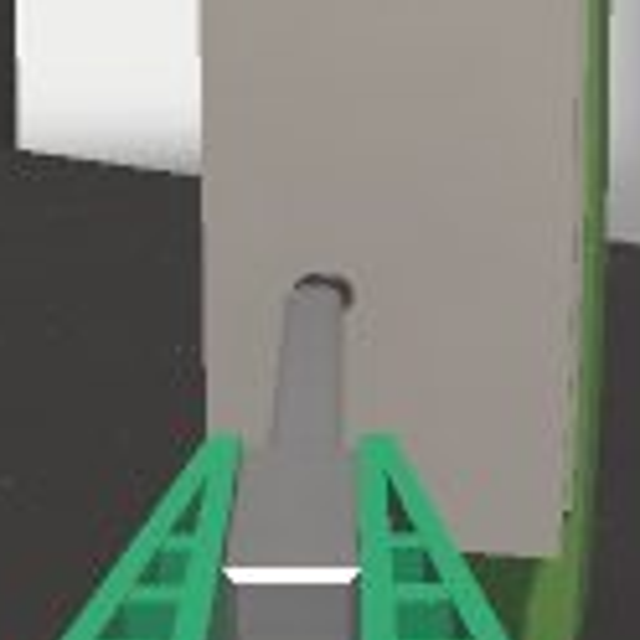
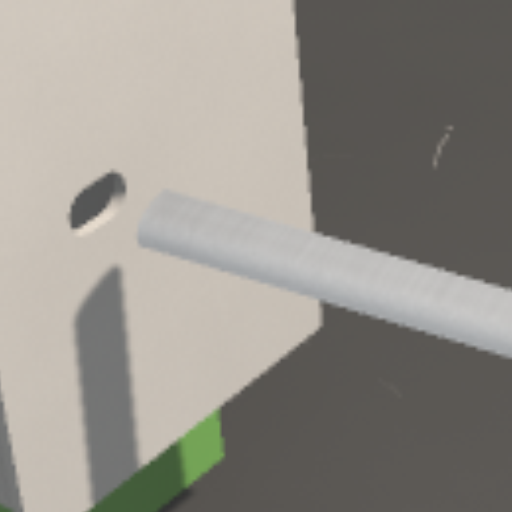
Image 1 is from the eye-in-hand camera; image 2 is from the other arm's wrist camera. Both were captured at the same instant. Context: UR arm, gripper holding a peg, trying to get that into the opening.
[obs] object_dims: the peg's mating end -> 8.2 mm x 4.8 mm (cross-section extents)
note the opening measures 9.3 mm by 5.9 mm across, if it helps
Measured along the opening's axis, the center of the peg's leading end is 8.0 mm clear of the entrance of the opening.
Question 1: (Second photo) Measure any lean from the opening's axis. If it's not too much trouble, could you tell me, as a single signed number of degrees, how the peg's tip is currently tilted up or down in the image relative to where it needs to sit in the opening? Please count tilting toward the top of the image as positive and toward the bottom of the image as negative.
-4°
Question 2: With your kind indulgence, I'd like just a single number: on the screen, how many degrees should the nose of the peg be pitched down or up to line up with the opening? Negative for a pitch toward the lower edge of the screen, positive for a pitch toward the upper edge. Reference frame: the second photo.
+4°
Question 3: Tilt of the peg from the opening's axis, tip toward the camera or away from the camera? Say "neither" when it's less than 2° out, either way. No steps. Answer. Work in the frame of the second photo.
toward
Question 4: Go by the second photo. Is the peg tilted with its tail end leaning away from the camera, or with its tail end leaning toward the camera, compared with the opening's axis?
away
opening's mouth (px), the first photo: (323, 294)
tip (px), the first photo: (313, 302)
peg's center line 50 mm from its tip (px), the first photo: (304, 455)
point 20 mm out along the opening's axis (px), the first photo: (285, 324)
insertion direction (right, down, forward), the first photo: [0.31, -0.15, 0.94]
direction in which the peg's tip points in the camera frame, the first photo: [0.06, -0.28, 0.96]
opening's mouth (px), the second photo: (97, 203)
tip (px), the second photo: (153, 217)
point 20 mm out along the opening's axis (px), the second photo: (232, 255)
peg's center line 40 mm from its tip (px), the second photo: (485, 316)
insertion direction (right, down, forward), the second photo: [-0.81, -0.31, 0.50]
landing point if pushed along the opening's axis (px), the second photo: (101, 197)
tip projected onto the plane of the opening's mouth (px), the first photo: (327, 291)
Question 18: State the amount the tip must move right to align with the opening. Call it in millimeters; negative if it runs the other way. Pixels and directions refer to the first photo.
-0.6
